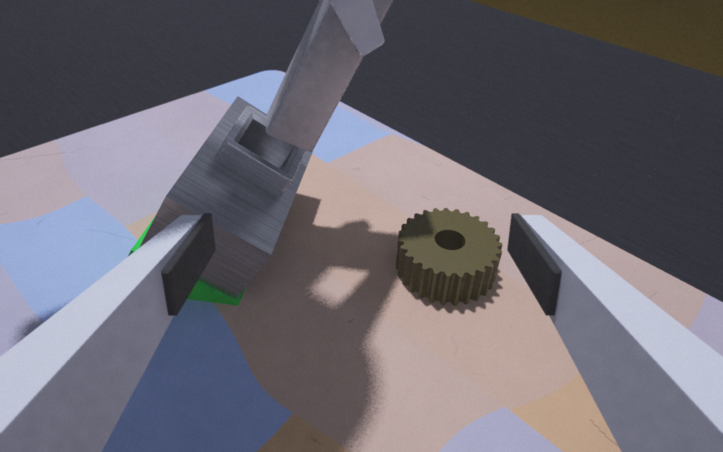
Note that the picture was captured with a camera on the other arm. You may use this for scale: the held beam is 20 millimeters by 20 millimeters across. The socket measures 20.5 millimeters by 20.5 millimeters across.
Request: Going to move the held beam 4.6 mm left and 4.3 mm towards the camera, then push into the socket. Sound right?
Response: No. Tilt the held beam's tail end 6° right and 10° towards the camera, pivoting on its leading end. Turn it 11° clockwise, as seen from its tail end. Then make that move, and guide it straight in.

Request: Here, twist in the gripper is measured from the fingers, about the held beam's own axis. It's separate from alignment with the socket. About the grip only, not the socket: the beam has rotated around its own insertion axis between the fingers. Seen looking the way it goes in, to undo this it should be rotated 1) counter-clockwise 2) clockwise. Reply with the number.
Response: 1

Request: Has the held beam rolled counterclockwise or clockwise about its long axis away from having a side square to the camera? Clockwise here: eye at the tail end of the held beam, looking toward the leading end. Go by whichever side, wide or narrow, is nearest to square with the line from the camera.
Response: Counterclockwise
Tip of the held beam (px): (289,132)
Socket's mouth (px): (269,141)
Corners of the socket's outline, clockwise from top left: (254,115), (297,142), (285,168), (239,140)
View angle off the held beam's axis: 67°
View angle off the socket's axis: 55°
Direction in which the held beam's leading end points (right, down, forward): [-0.48, 0.74, 0.47]
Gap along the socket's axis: 6.4 mm
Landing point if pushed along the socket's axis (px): (282,142)
